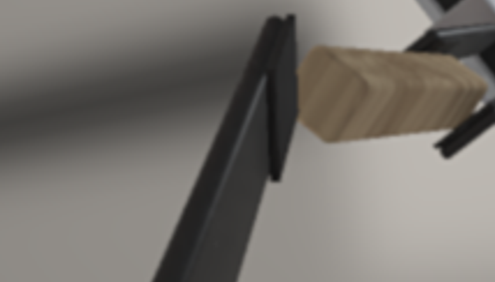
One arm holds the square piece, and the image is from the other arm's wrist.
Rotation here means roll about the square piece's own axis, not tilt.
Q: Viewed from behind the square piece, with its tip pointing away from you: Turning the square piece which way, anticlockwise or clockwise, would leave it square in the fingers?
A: anticlockwise
